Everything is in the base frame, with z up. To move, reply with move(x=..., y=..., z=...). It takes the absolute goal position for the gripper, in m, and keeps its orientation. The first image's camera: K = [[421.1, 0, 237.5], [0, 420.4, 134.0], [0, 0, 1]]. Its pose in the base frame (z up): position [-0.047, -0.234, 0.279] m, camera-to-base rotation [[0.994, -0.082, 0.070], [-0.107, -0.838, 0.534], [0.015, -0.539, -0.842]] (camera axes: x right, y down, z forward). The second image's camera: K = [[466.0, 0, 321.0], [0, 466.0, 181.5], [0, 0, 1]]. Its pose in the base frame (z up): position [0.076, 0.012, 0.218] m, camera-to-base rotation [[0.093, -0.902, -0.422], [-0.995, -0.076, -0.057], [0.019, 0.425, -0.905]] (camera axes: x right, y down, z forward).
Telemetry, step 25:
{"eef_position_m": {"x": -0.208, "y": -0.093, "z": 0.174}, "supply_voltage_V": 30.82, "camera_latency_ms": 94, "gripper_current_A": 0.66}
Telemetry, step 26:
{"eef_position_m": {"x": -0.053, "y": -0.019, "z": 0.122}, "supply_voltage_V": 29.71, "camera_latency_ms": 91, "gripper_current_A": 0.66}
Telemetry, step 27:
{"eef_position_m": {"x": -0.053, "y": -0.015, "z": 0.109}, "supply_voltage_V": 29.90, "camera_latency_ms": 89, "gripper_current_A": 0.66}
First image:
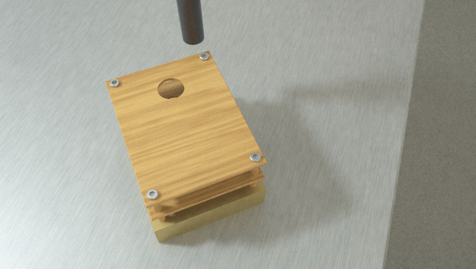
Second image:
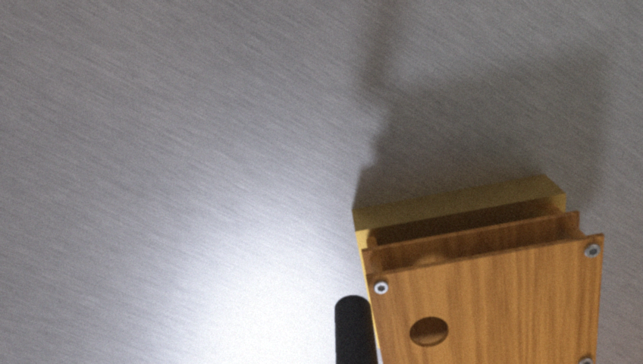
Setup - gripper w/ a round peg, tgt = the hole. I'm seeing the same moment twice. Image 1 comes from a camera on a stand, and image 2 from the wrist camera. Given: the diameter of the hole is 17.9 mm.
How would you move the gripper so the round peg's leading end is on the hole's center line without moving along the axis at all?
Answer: move(x=-0.071, y=-0.053, z=0.109)

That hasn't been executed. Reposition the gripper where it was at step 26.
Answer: move(x=-0.053, y=-0.019, z=0.122)

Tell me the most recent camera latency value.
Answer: 89 ms
